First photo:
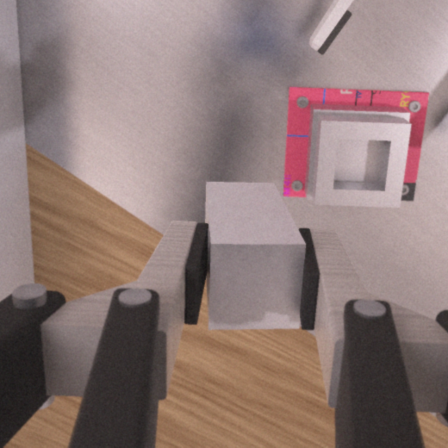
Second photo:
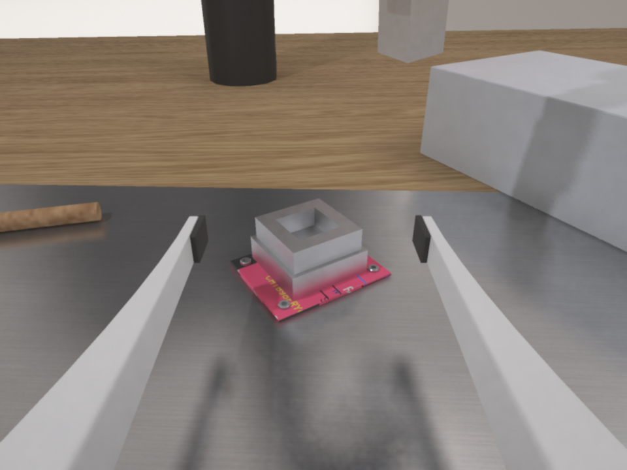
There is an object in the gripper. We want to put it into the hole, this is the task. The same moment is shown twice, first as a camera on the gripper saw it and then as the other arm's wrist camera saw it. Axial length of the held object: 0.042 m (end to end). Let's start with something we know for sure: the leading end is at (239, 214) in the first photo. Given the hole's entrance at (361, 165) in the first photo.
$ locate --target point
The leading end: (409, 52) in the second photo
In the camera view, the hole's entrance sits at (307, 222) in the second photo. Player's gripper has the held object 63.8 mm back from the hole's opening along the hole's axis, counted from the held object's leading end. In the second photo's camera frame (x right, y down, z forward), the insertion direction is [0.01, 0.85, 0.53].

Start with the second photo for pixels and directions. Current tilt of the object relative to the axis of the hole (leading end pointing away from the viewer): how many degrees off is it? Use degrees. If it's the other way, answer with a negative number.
7
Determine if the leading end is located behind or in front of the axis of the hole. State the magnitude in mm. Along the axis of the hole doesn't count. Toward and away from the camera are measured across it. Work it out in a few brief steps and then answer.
The second photo: leading end at (409, 52), hole at (307, 222)
The first photo: leading end at (239, 214), hole at (361, 165)
Let g be the gap along the axis, d the offset away from the second photo's camera, and s the offset to the right in the second photo
s ≈ 37.5 mm
In the second photo it looks 64.5 mm out along the axis: 0.86 g + 0.5 d - 0.06 s = 64.5
In the first photo it looks -33.1 mm across the axis (right is positive): -0.95 d - 0.3 s = -33.1
Solving: g = 64.2 mm, d = 23.0 mm
Answer: Behind, 23.0 mm
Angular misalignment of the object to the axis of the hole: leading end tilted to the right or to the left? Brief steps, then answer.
Leading end at (409, 52)
10 mm back along its center line: (411, 24)
If it were straight, that would be at (412, 23)
The difference has a component of 1.3 px to the left
At about 2.75 px/mm, that's 1.3 / 2.75 = 0.5 mm
Its rear end leans asin(0.5 / 10) = 3° that way, so its leading end points to the right
Answer: Right
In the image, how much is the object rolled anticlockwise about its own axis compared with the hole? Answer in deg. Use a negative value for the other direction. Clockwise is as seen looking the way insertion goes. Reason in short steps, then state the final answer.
Across its leading end, its midline runs from (392, 57) to (427, 47)
Matched to the hole, that would run from (392, 57) to (426, 47)
So it's rolled about 1° clockwise
Answer: -1
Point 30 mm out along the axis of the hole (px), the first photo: (378, 193)
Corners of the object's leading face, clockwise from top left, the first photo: (206, 181), (274, 182), (270, 245), (204, 245)
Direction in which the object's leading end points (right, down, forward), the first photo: [-0.11, -0.28, 0.95]
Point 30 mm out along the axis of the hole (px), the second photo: (306, 155)
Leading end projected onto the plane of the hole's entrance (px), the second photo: (394, 201)
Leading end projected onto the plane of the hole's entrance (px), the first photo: (244, 148)
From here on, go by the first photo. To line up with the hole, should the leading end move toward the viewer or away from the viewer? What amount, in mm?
Away, 18.6 mm
